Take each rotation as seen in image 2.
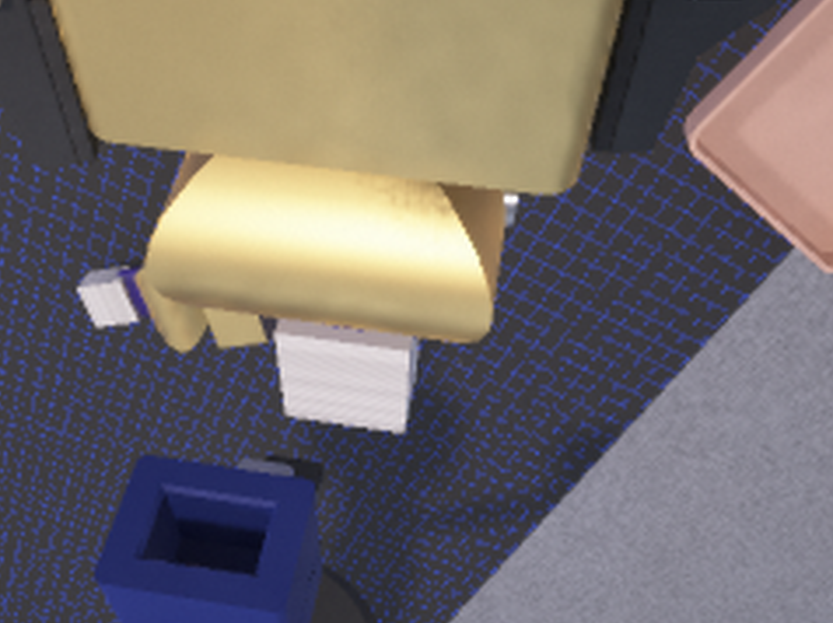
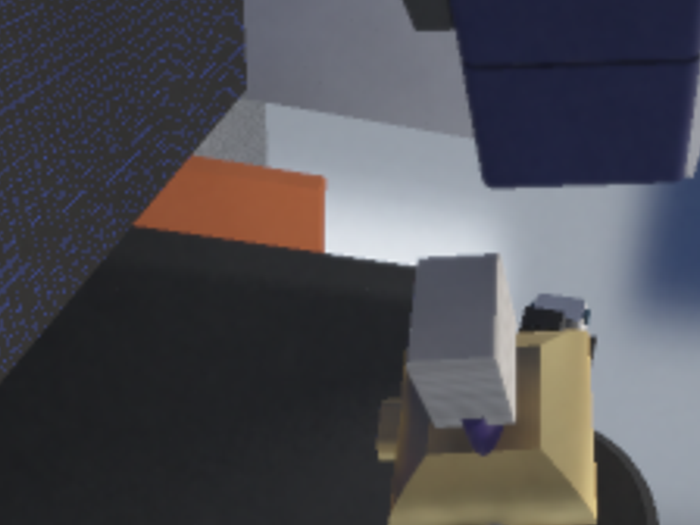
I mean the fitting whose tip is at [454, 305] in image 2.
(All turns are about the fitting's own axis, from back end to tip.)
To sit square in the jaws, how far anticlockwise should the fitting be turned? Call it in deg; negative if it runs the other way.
-12
